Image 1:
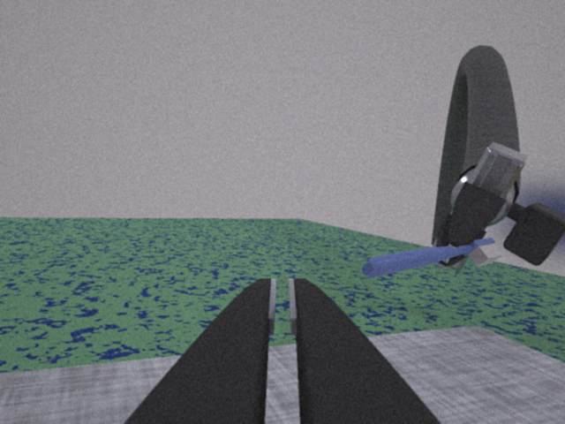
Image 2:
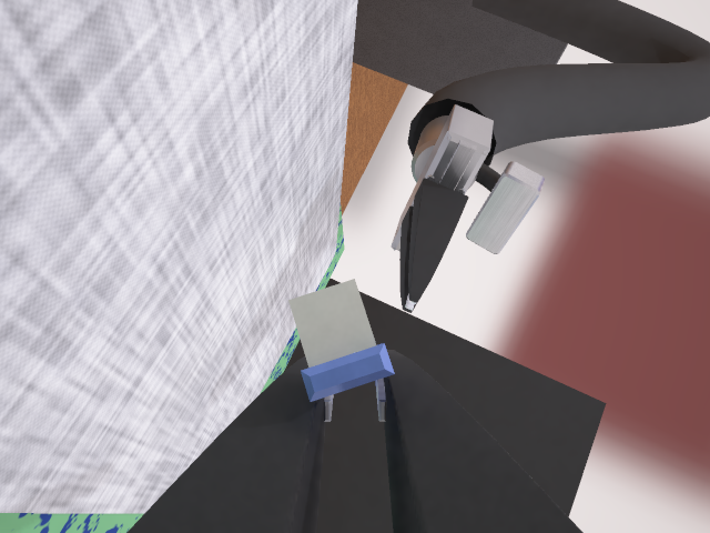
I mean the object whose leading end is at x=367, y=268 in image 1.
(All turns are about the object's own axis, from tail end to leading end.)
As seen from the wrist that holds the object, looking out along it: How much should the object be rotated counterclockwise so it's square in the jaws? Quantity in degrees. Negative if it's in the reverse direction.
-18
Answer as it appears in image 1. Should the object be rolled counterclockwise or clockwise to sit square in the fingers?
Counterclockwise
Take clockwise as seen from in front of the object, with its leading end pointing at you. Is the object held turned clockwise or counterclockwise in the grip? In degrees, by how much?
18° clockwise
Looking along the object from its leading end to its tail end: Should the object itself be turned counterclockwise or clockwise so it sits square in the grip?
Counterclockwise
